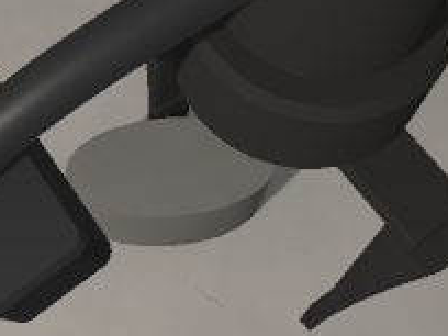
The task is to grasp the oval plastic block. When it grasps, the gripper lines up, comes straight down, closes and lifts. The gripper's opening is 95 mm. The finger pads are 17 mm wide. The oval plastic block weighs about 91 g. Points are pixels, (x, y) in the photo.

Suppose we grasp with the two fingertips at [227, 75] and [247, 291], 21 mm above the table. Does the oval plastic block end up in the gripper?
Yes.
